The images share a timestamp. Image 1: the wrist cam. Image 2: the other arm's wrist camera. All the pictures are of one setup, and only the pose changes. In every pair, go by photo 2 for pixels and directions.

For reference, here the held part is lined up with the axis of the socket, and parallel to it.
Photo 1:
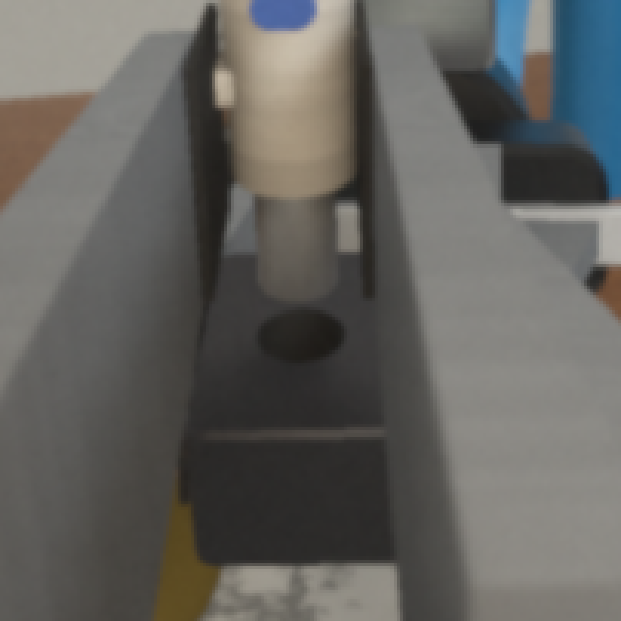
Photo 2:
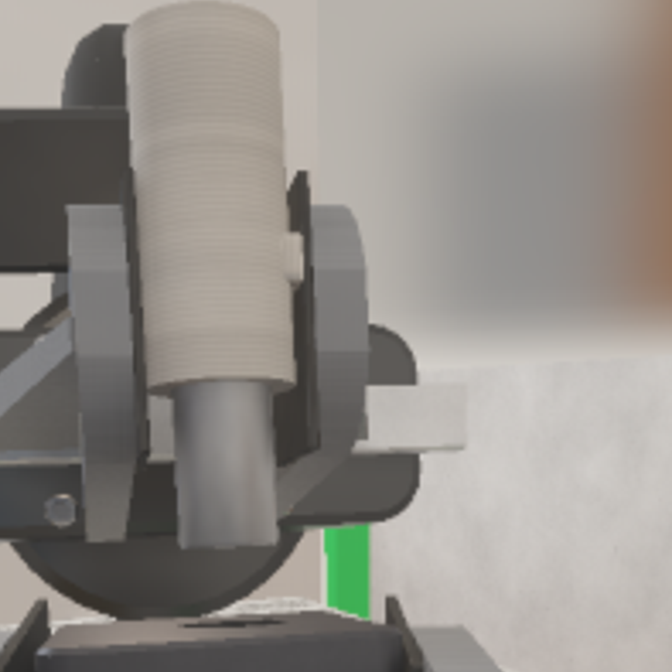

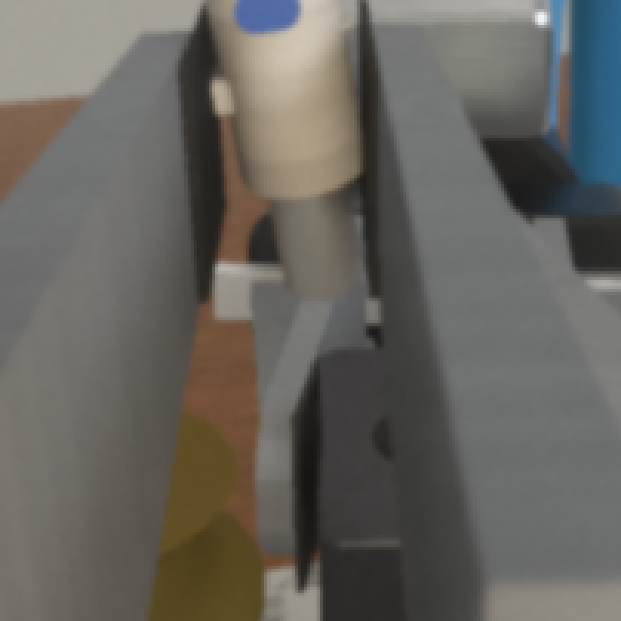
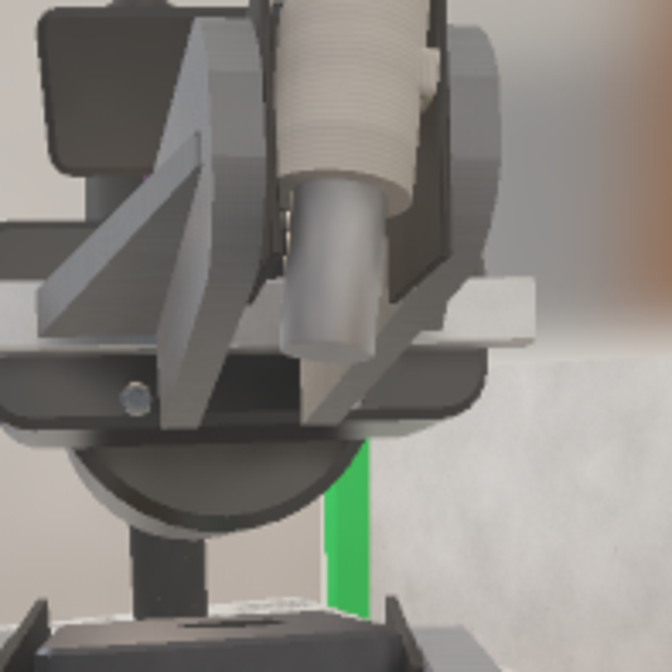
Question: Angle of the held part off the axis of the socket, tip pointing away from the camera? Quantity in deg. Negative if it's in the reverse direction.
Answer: -1
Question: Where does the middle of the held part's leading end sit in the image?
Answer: (326, 353)
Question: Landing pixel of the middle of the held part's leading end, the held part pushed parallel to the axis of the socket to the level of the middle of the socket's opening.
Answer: (336, 616)

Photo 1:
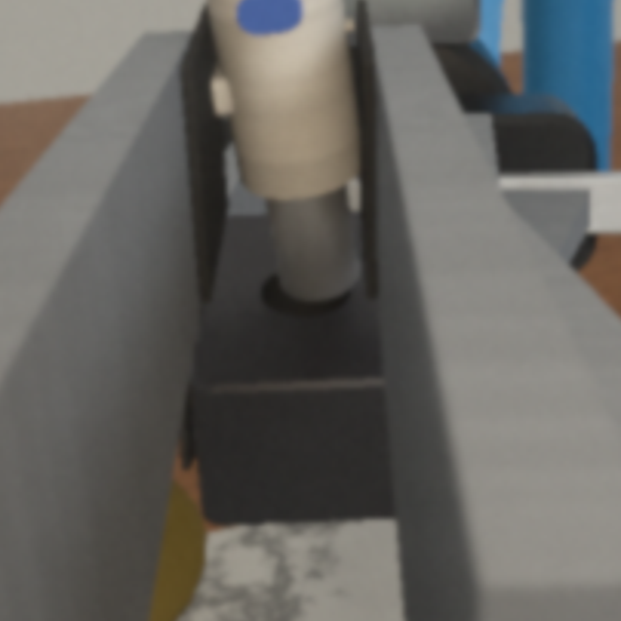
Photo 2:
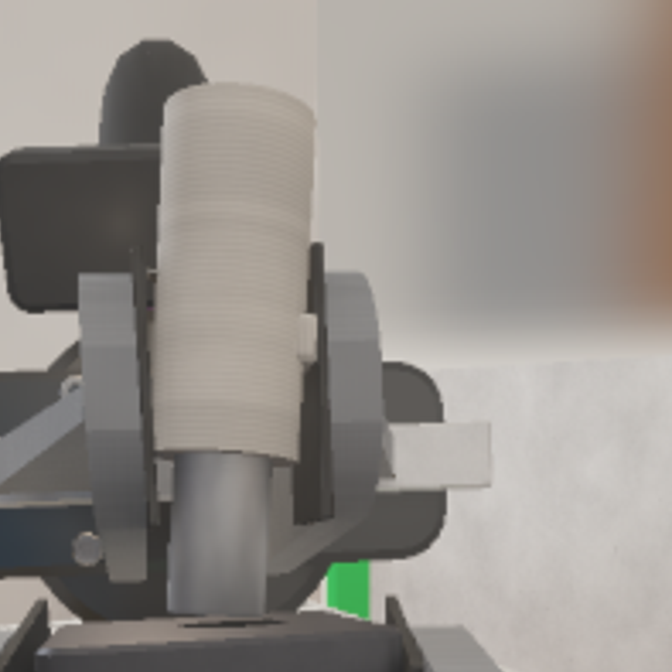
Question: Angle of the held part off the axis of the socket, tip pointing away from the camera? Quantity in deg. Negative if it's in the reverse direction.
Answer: -2
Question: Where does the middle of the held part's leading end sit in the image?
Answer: (215, 614)
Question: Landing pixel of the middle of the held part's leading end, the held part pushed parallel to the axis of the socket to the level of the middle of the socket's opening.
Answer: (216, 625)

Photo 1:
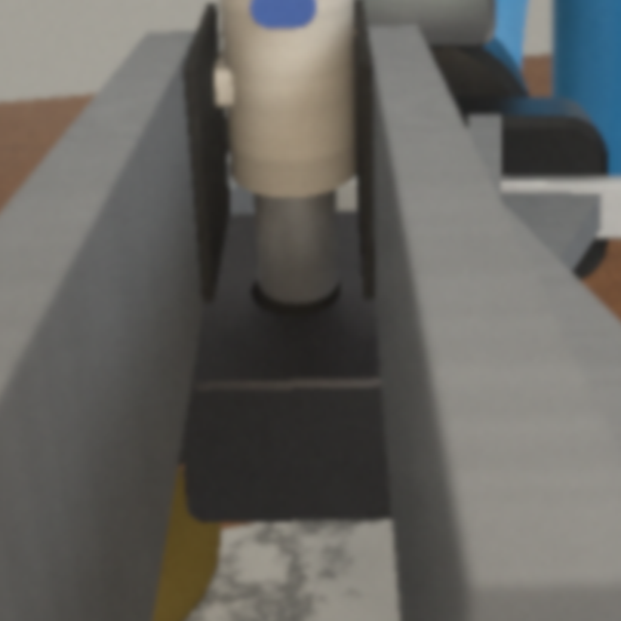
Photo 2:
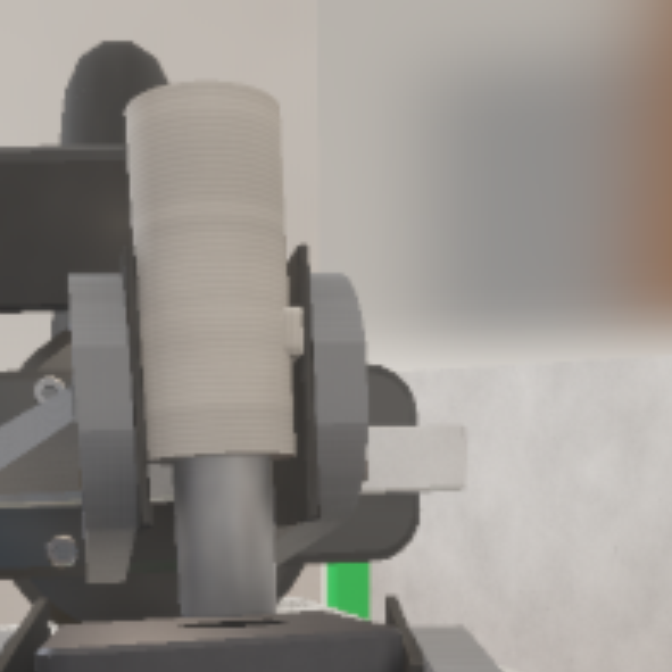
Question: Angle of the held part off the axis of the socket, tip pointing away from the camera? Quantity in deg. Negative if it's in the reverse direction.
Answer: 1
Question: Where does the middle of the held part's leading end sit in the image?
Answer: (229, 614)
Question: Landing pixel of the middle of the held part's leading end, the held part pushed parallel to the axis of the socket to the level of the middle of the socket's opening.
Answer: (229, 624)

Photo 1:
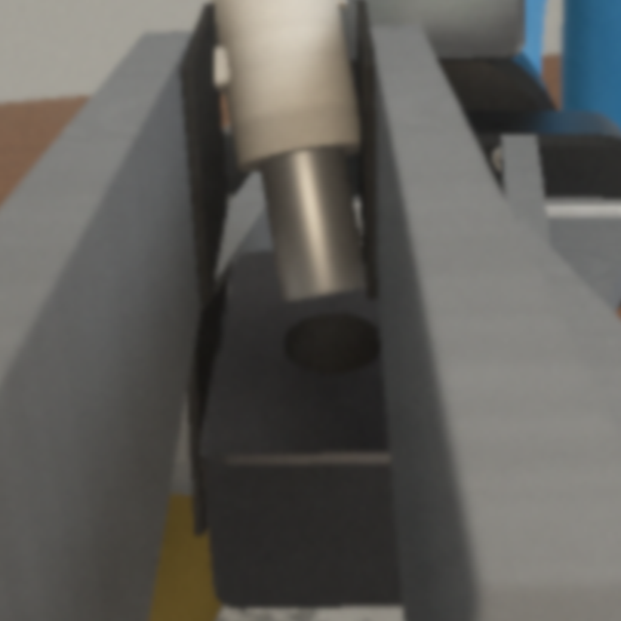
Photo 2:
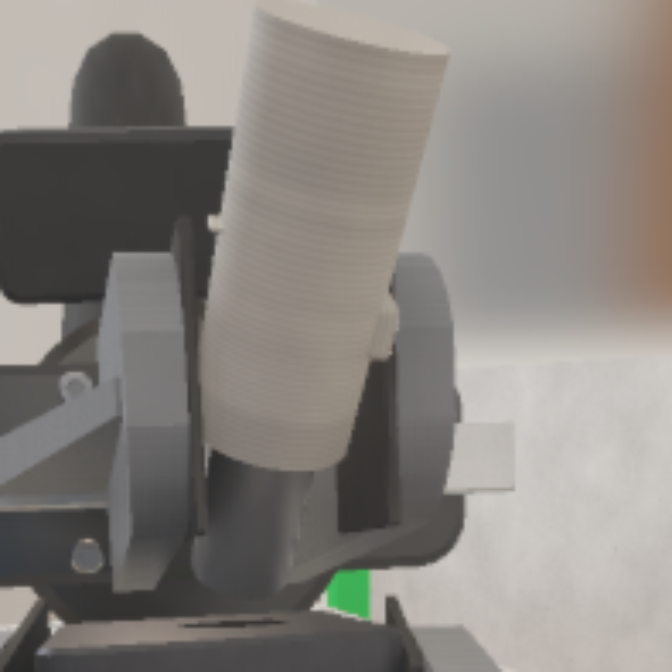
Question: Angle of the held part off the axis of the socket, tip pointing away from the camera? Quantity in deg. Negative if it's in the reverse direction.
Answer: 32
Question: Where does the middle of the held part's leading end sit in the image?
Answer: (238, 572)
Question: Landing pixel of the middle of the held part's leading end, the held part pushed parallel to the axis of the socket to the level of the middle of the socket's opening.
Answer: (241, 624)

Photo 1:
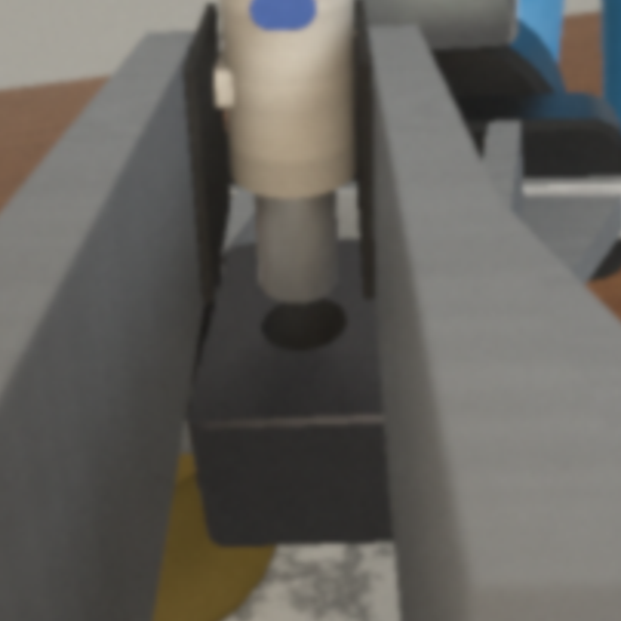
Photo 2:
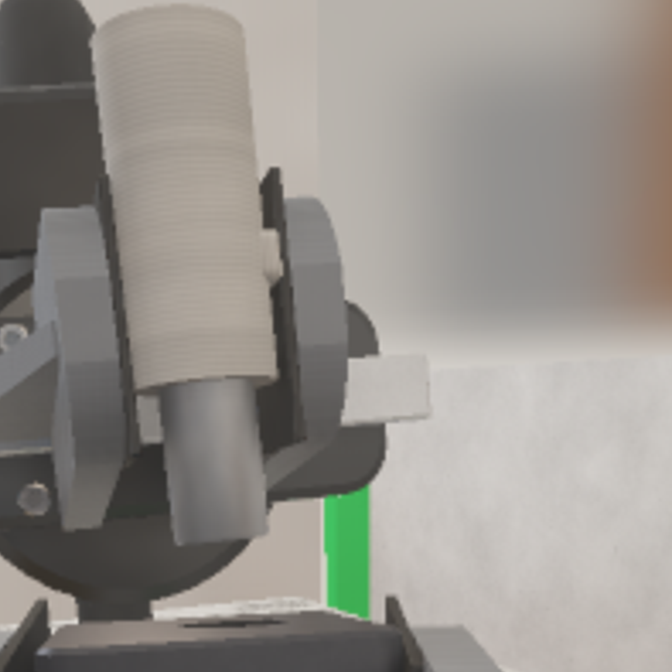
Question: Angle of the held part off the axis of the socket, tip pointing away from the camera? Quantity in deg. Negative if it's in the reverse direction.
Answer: 2
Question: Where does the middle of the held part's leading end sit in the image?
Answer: (222, 540)
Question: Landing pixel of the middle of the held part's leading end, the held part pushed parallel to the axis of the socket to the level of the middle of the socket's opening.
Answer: (226, 622)
